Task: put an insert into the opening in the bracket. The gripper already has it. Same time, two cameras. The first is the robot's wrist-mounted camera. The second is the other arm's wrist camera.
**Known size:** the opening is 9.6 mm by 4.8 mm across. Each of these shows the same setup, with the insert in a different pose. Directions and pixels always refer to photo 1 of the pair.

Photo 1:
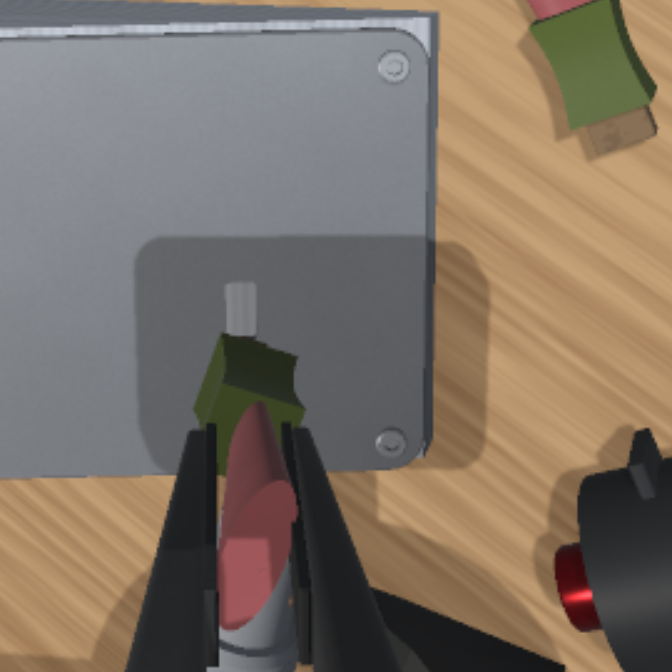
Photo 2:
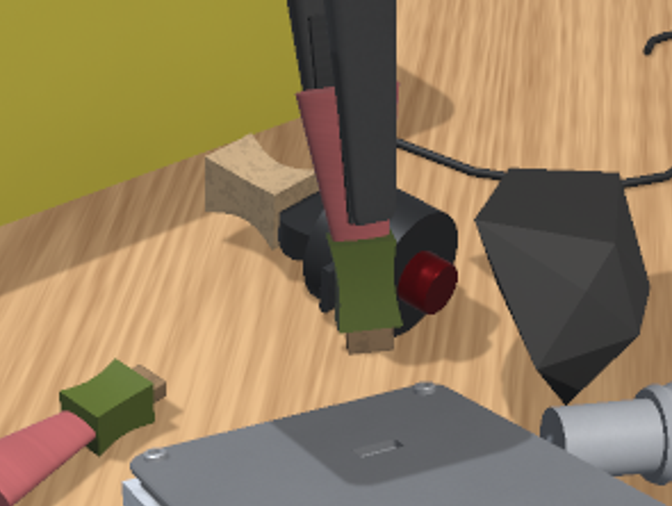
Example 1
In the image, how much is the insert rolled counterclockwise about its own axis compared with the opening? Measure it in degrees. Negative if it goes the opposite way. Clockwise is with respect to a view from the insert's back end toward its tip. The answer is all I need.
-20
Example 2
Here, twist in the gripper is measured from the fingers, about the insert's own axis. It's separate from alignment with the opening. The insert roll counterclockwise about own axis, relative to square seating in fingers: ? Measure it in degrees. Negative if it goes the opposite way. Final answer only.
-20
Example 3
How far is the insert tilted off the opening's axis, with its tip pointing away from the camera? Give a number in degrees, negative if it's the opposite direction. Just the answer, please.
0
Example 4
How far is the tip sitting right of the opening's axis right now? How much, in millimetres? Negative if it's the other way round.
0.0
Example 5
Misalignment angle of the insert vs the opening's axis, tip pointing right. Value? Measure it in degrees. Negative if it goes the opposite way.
0
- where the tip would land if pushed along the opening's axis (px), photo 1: (241, 312)
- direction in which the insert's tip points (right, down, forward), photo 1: [0.00, -0.24, 0.97]

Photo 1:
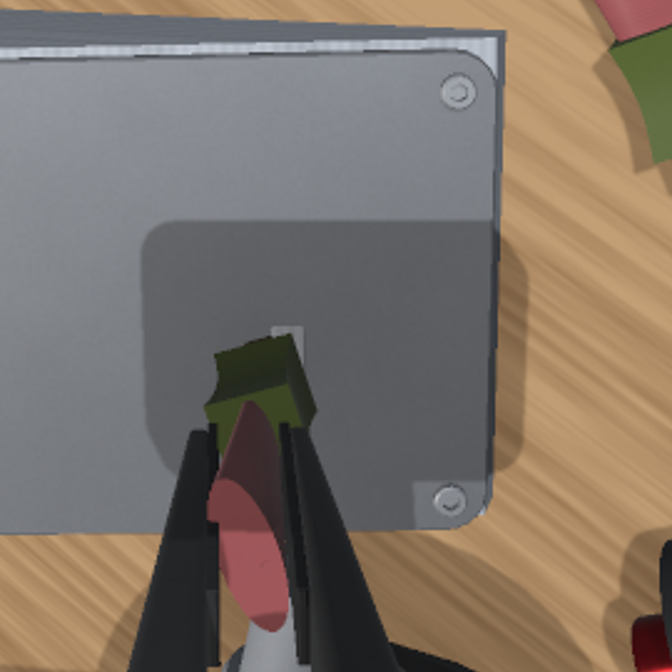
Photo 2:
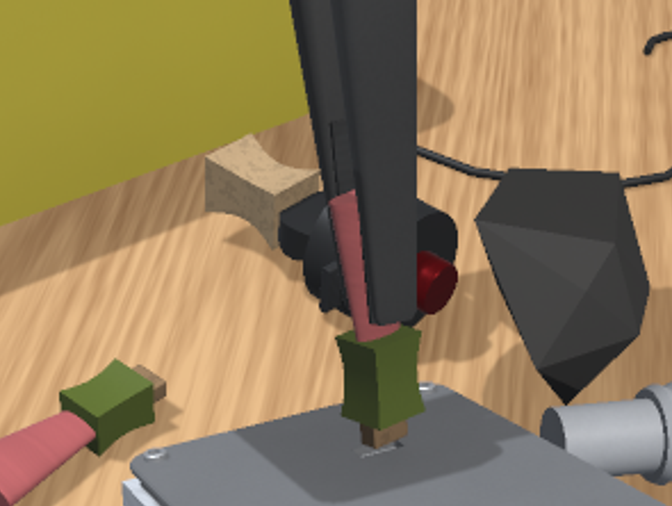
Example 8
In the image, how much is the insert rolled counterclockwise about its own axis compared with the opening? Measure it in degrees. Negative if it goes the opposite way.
17
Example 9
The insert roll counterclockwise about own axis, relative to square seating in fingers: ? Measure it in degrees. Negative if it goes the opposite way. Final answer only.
17
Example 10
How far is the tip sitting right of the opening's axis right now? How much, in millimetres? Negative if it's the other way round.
-3.0
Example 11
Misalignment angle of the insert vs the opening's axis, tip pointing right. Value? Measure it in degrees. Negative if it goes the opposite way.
3
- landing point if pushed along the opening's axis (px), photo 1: (267, 358)
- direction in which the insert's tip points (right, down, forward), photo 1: [0.08, -0.24, 0.97]

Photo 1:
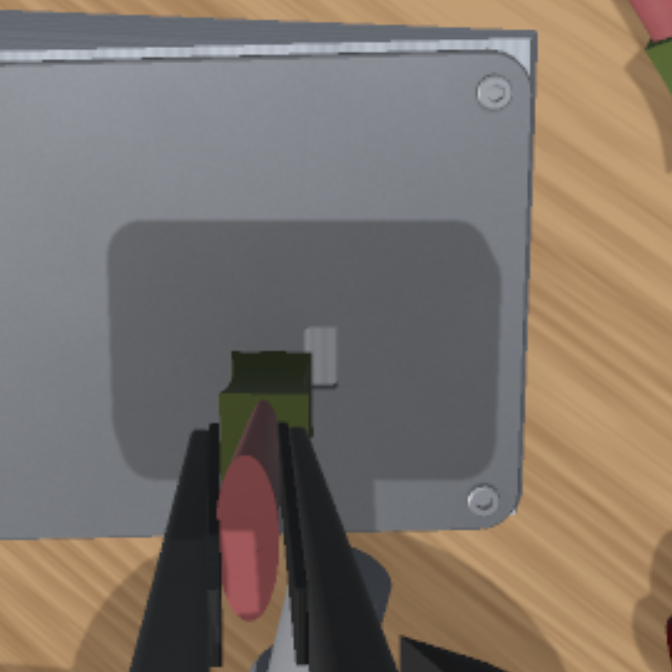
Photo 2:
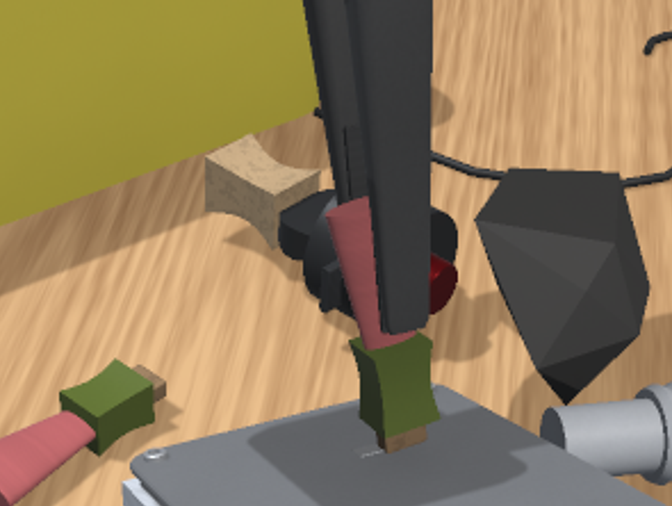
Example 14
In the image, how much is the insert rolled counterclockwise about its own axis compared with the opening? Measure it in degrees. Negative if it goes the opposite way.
0
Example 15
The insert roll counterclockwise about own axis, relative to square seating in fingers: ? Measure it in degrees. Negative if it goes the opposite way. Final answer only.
0
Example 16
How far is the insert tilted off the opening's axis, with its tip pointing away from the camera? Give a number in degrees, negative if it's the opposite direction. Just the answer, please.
6
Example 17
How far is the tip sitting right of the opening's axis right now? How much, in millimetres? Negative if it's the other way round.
-7.2
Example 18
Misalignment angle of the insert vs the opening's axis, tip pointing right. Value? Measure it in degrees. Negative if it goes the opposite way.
5
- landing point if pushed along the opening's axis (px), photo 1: (273, 372)
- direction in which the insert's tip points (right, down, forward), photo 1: [0.11, -0.16, 0.98]

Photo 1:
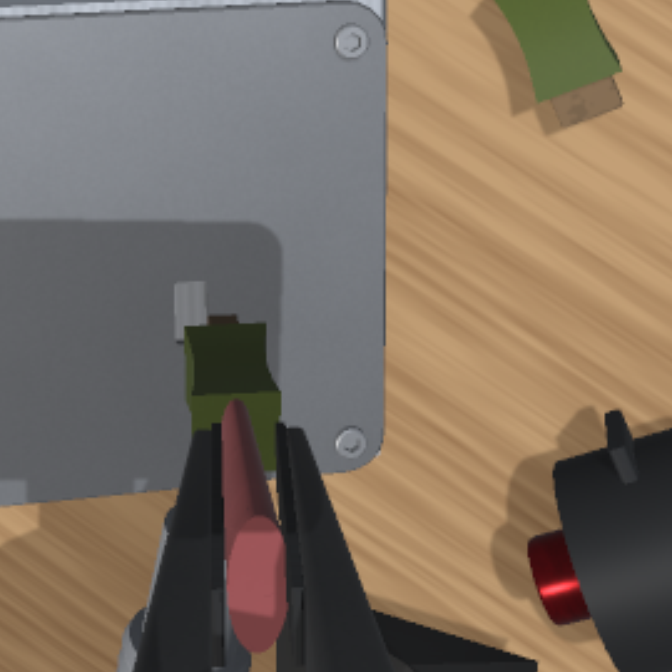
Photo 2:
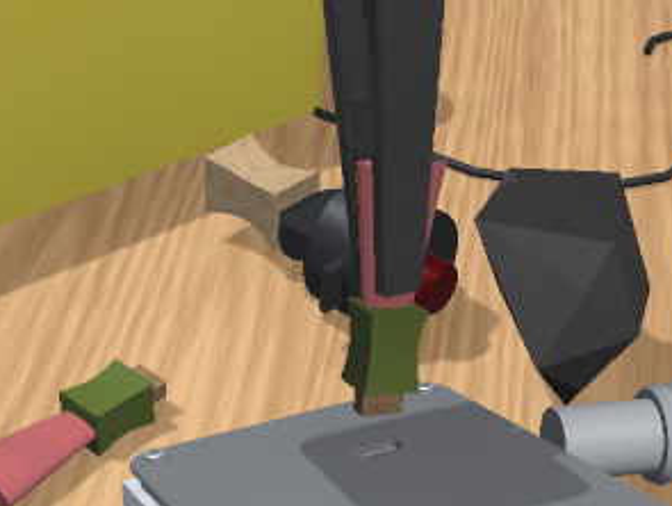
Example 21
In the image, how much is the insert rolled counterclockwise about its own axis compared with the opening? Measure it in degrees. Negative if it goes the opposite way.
0
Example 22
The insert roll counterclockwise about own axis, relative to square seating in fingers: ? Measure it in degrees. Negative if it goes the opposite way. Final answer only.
-1
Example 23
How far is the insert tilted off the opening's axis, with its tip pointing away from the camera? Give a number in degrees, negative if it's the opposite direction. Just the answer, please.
-7
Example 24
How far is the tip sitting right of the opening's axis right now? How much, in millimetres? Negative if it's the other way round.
2.7
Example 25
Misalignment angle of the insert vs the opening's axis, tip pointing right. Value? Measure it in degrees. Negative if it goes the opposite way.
7
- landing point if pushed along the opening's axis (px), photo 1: (215, 324)
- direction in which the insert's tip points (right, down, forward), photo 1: [-0.07, -0.39, 0.92]

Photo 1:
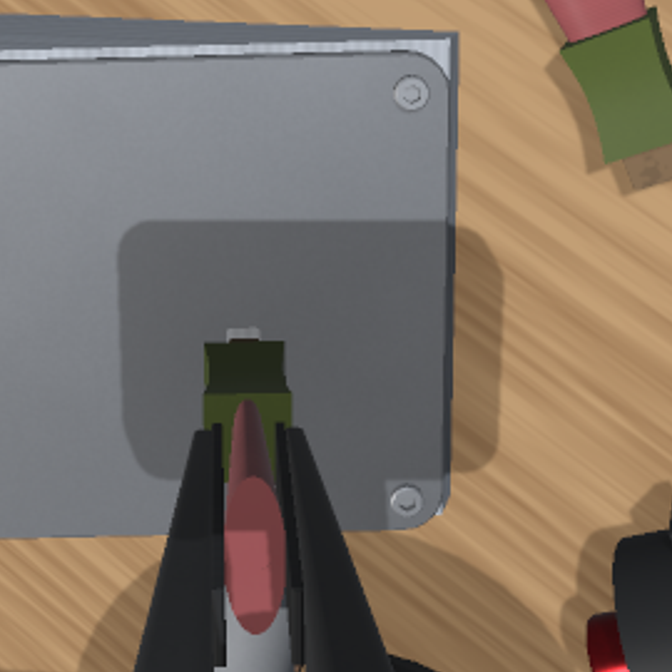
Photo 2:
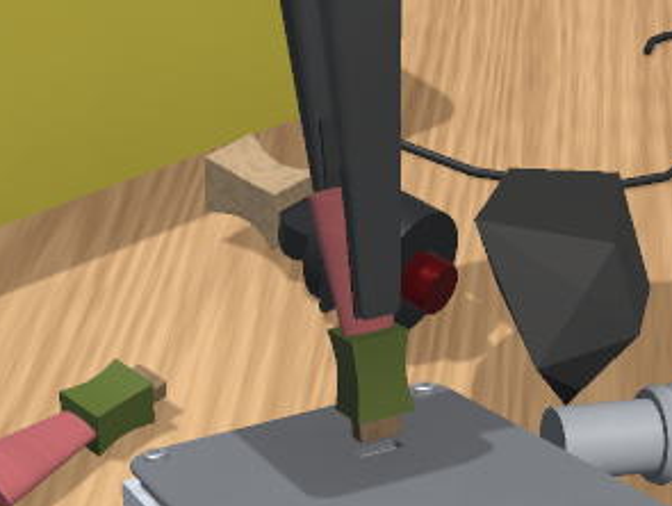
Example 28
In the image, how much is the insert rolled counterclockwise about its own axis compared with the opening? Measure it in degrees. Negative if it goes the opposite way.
0
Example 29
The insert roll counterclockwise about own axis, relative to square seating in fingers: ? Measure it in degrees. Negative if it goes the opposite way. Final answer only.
0
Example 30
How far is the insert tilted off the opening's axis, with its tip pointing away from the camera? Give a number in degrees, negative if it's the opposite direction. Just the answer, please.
0
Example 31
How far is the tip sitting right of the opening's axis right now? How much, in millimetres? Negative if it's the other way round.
0.0
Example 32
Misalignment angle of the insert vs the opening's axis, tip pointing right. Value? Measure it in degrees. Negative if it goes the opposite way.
0
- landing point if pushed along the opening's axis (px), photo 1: (243, 359)
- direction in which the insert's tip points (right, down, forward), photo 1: [0.00, -0.24, 0.97]

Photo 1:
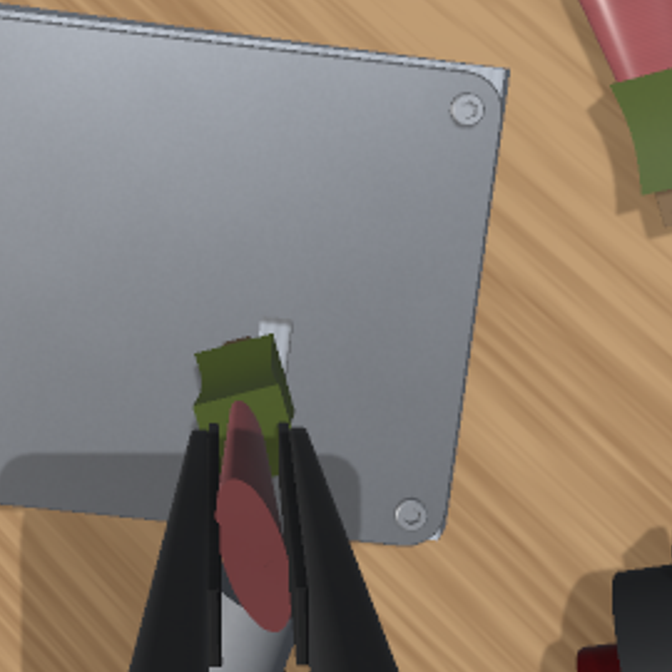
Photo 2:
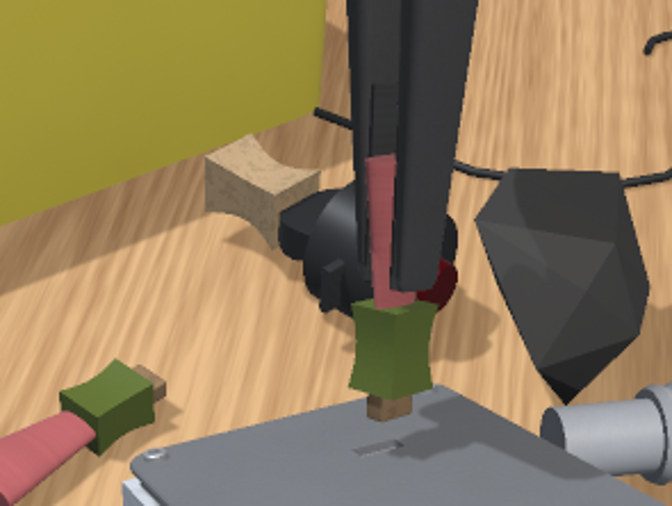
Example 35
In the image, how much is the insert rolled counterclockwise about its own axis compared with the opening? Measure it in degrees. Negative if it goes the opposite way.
22
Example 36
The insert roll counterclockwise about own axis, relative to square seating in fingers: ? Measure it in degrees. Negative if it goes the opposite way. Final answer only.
14
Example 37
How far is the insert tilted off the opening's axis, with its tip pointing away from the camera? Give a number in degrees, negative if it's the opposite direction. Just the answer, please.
-7
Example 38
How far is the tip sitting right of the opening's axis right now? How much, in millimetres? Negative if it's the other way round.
-4.7
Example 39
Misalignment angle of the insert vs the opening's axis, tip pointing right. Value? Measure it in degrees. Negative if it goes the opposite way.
3
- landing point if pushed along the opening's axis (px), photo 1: (241, 351)
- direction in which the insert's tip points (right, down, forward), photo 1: [0.00, -0.24, 0.97]
